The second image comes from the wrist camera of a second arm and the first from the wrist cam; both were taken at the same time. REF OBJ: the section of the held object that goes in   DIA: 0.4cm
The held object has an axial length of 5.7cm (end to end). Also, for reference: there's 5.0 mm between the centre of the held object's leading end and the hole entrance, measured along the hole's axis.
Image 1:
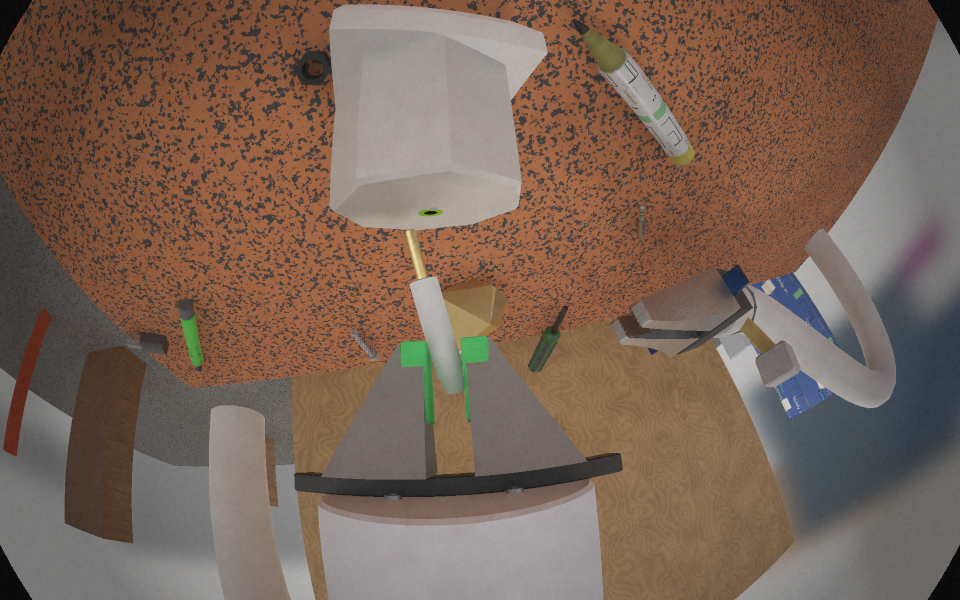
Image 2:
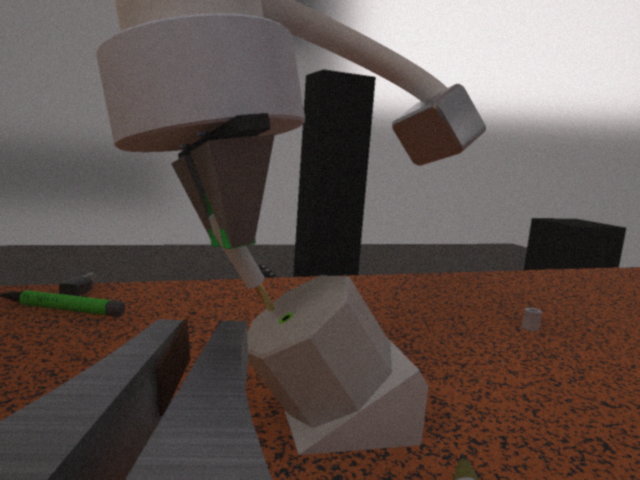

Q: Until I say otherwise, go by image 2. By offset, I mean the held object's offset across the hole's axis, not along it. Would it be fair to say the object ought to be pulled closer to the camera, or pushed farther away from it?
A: pulled
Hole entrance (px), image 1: (430, 212)
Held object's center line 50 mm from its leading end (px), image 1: (450, 372)
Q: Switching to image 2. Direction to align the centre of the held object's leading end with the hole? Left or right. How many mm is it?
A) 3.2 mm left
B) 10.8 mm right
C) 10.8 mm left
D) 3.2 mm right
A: D
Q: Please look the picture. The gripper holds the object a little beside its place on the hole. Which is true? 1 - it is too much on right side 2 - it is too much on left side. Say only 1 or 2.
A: 2
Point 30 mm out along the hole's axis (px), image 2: (251, 268)
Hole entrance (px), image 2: (285, 318)
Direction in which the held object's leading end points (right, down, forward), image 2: [0.40, 0.79, 0.47]
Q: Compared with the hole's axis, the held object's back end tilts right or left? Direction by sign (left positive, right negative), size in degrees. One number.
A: -3
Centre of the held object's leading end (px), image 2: (272, 309)
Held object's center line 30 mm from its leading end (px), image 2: (243, 262)
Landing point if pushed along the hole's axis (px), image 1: (408, 216)
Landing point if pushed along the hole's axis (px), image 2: (277, 317)
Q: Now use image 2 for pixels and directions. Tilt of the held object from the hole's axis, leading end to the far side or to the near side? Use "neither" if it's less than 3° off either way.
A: Far side
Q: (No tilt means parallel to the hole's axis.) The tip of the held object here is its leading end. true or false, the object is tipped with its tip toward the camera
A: false
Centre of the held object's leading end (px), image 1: (409, 230)
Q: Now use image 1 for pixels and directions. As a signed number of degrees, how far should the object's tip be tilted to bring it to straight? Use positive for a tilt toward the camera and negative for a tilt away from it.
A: +2°
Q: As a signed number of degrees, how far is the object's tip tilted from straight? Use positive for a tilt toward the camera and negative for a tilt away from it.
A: -2°
